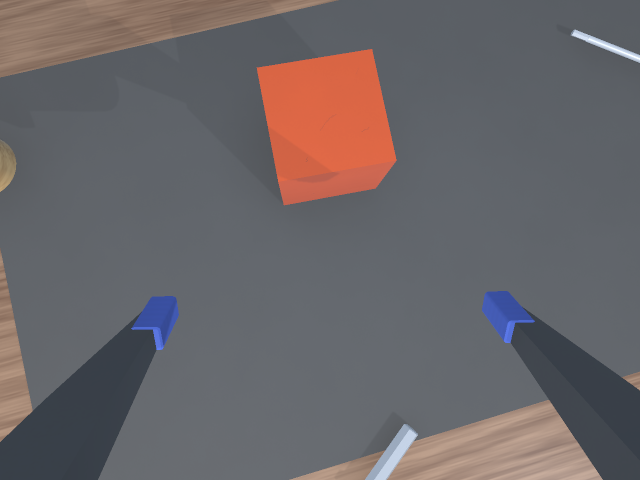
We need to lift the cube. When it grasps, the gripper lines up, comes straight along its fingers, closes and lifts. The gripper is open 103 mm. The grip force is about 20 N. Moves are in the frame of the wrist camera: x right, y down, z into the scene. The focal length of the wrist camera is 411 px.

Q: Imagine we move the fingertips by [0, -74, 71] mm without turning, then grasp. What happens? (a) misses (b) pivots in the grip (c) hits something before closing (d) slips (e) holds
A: e

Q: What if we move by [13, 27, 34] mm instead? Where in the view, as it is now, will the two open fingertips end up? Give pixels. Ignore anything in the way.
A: [238, 357] and [482, 352]

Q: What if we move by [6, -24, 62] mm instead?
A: [234, 234] and [444, 232]
